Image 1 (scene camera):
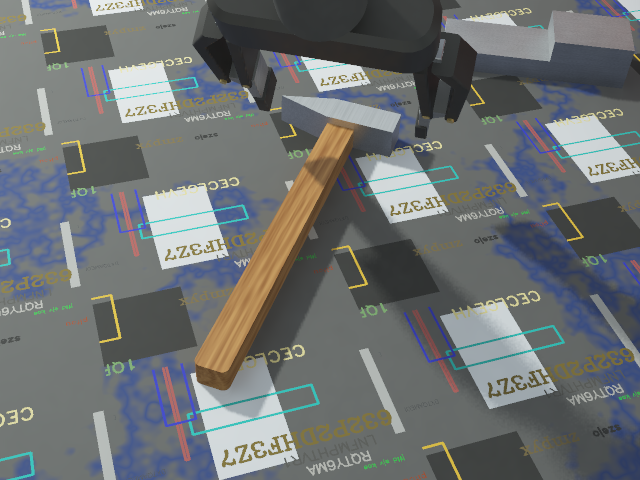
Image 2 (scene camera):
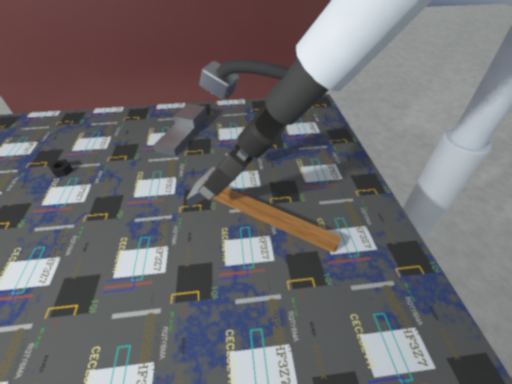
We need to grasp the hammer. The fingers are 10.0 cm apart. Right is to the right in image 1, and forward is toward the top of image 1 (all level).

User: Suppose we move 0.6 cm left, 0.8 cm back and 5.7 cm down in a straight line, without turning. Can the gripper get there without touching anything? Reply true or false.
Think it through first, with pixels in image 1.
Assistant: Path of the gripper's tip: (344, 107) to (332, 178)
Height above the table: 5.1 cm to -0.6 cm
After 4.6 cm, a finger hits the table at (410, 194).
Answer: false
